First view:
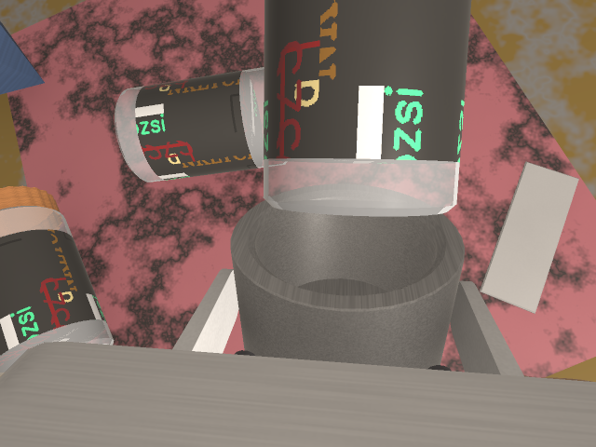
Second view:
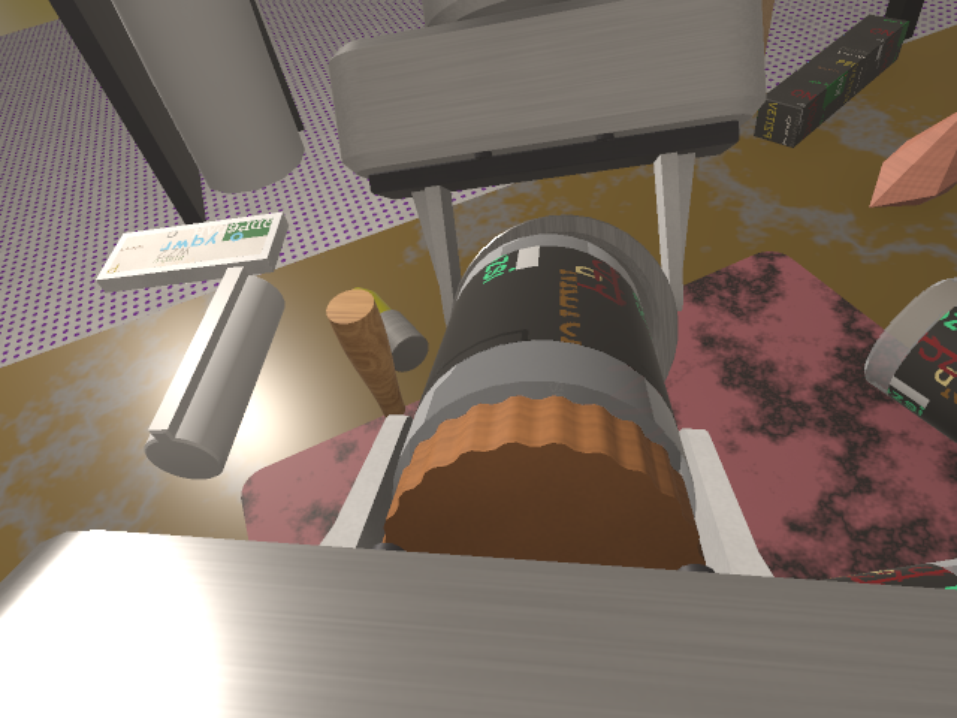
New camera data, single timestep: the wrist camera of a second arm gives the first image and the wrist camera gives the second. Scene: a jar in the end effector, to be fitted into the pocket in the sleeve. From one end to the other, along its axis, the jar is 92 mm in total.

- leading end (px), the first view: (356, 206)
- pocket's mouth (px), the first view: (344, 231)
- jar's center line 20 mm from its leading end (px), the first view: (359, 130)
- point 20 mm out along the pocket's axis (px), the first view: (346, 167)
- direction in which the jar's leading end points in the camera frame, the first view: [-0.02, 0.99, 0.13]
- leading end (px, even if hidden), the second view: (547, 321)
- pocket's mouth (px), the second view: (560, 329)
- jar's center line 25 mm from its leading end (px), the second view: (545, 363)
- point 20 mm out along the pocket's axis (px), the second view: (557, 332)
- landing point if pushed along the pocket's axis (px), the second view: (549, 320)
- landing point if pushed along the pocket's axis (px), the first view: (354, 237)
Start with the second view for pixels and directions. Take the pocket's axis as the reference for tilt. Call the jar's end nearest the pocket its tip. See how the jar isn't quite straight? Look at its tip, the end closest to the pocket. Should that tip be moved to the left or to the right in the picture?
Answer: Right
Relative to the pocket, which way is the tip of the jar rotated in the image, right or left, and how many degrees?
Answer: Left, 2 degrees
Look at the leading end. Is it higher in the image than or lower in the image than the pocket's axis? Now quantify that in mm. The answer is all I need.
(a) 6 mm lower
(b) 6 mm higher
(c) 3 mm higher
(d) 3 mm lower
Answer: c
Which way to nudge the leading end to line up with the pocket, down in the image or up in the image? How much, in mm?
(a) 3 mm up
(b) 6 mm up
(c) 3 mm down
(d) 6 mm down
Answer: c
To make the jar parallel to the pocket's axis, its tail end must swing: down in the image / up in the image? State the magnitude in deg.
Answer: 23 deg up
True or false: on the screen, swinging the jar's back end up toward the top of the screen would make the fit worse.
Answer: False
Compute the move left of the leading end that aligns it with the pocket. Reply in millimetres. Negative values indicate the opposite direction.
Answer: -3
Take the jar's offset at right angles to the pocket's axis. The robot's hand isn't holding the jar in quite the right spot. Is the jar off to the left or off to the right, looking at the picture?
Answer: It's off to the left.
